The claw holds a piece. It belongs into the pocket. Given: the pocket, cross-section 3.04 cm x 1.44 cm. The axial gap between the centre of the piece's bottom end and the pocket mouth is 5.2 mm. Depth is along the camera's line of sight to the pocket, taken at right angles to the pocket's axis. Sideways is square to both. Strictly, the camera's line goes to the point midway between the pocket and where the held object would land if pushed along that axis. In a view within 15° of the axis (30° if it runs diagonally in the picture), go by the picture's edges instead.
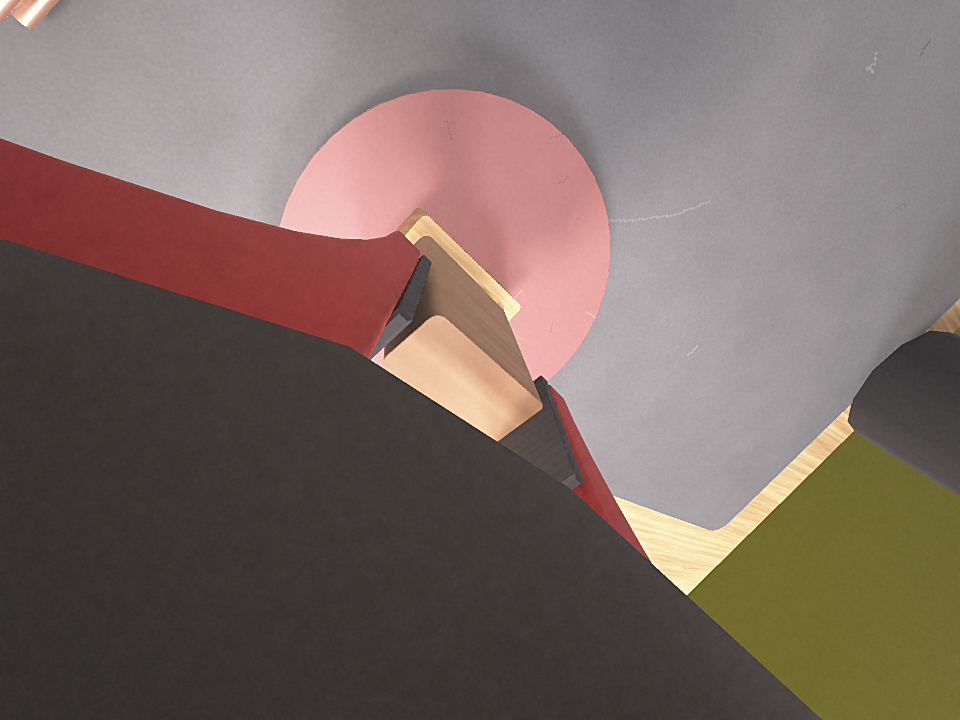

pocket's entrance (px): (450, 293)
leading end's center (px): (449, 293)
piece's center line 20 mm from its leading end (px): (458, 337)
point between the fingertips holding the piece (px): (463, 344)
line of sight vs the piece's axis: 27°
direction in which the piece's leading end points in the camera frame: [-0.15, -0.57, 0.81]
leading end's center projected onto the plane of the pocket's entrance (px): (445, 286)
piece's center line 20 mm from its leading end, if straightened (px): (470, 327)
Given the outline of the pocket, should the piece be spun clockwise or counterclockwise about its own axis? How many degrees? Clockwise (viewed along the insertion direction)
2° counterclockwise
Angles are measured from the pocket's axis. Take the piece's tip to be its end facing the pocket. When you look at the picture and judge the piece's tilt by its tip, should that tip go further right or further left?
The tip should go further left.
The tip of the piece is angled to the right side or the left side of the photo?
It is angled to the right side.
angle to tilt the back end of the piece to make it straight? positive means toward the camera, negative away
+2°
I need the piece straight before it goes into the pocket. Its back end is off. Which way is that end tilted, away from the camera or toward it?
Away from the camera.
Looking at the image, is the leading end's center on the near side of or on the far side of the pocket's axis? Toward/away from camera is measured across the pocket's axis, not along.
near side
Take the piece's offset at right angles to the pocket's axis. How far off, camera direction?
2.3 mm too close to the camera.
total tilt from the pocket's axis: 9°
